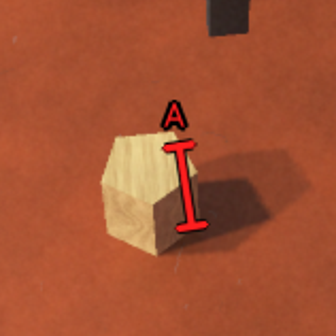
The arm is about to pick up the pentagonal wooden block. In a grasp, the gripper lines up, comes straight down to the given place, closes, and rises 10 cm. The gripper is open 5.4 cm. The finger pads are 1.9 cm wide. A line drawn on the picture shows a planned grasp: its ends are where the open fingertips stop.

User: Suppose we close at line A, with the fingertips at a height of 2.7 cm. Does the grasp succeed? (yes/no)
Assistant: yes
